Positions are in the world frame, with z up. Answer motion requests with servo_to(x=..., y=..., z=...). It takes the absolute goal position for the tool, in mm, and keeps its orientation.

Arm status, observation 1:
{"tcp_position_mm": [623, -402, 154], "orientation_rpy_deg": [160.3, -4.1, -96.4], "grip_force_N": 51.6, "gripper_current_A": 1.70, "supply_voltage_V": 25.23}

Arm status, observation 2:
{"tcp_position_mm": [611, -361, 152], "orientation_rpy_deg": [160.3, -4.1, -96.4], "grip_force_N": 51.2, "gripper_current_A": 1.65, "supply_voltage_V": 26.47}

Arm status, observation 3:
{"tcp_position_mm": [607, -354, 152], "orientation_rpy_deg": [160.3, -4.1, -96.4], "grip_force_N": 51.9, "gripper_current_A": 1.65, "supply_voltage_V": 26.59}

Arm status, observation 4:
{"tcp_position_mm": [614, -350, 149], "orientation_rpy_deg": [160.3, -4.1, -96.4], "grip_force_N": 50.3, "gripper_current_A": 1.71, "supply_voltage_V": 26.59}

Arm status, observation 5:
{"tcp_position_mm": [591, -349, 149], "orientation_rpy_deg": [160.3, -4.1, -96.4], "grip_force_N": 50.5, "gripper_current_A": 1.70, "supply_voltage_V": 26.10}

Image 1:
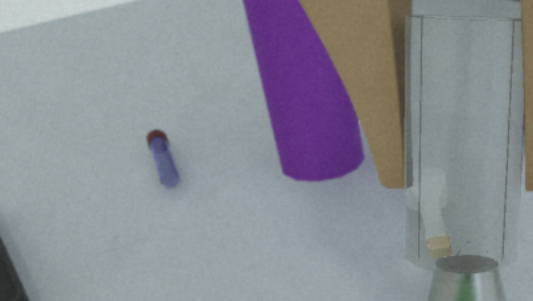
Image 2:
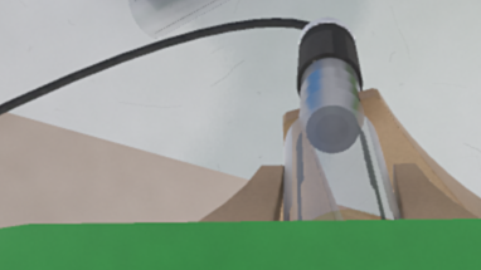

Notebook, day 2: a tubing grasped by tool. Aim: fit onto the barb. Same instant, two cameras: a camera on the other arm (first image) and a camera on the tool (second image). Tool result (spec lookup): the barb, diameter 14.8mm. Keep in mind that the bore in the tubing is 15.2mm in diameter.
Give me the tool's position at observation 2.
[611, -361, 152]
